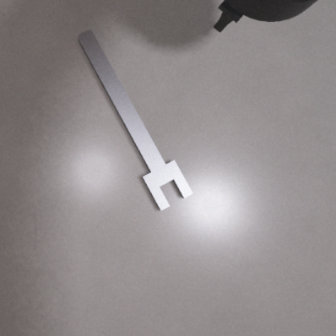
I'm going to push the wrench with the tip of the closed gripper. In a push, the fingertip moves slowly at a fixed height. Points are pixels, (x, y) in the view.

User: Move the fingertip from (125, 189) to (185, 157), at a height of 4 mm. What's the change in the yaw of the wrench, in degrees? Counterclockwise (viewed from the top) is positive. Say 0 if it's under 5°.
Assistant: 29
